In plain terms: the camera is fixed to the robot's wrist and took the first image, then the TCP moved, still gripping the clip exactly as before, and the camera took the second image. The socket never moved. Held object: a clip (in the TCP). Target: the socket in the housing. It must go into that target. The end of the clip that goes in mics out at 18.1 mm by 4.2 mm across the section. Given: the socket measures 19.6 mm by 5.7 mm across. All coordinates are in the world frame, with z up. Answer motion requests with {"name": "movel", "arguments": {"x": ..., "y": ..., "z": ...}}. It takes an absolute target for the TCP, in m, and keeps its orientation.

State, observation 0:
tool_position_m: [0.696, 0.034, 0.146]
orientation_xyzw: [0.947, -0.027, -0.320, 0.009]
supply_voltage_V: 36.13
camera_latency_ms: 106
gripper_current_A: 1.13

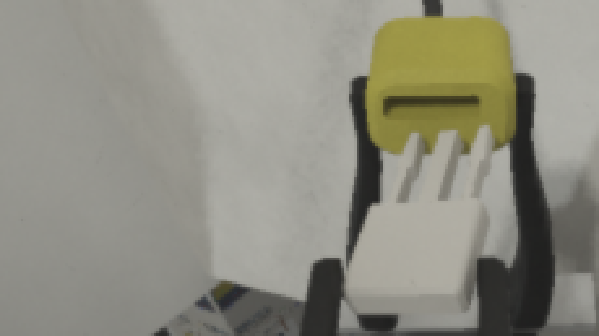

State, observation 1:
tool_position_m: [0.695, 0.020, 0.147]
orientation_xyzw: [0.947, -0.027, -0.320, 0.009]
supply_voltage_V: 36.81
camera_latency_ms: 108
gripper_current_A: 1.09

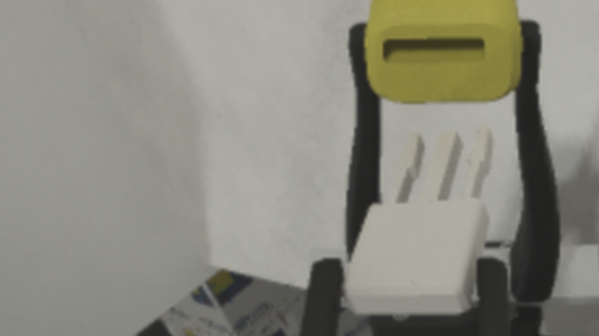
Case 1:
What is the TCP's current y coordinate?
0.020
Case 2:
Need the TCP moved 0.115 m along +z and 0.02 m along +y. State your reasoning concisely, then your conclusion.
Now at [0.695, 0.020, 0.147]
Move by [0.000, 0.020, 0.115]
x: 0.695 + 0.000 = 0.695
y: 0.020 + 0.020 = 0.040
z: 0.147 + 0.115 = 0.262
=> {"name": "movel", "arguments": {"x": 0.695, "y": 0.040, "z": 0.262}}
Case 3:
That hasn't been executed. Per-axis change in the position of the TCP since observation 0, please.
[-0.001, -0.014, 0.001]
